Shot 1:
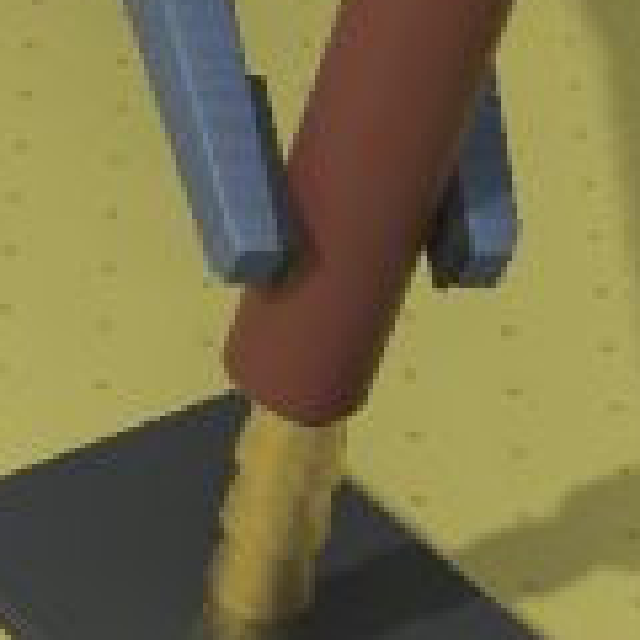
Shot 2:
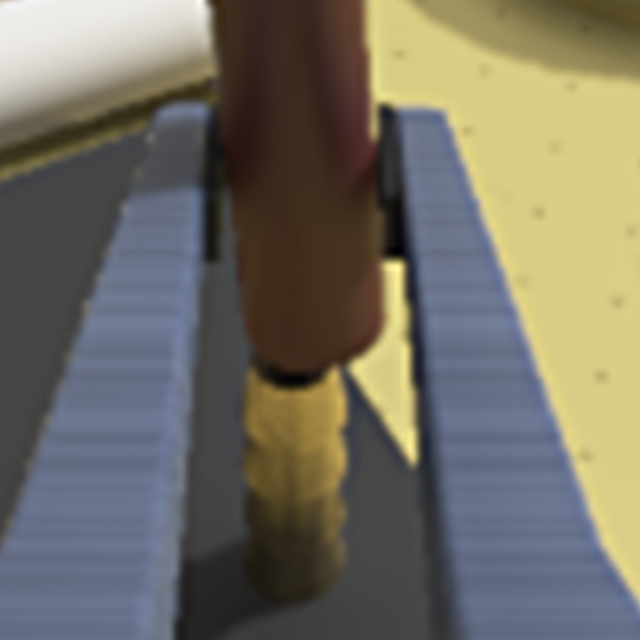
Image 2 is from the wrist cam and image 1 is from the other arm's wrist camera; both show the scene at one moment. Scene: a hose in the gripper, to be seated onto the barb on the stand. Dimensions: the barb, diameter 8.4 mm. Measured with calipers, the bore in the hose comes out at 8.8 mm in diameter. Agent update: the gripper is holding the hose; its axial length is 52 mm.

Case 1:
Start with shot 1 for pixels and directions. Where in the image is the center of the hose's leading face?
(294, 376)
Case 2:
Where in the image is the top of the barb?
(304, 399)
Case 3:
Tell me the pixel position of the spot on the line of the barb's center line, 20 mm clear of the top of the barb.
(359, 181)
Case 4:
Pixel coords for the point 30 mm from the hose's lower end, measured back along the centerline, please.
(411, 47)
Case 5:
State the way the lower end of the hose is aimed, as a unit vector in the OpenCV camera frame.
[-0.18, 0.79, 0.59]
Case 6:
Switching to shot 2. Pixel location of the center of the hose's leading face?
(315, 319)
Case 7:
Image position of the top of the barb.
(293, 358)
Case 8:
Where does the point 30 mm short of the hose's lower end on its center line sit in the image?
(287, 18)
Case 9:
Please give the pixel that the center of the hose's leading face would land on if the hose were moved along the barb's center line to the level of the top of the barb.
(315, 346)
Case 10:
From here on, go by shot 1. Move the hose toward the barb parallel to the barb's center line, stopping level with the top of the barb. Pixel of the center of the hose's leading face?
(286, 408)
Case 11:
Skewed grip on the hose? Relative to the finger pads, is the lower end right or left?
left
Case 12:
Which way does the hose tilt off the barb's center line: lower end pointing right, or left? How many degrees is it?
left, 5°
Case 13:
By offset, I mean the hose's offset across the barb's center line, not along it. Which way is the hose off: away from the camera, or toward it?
toward
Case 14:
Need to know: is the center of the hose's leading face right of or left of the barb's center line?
left
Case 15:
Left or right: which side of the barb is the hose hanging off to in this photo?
left
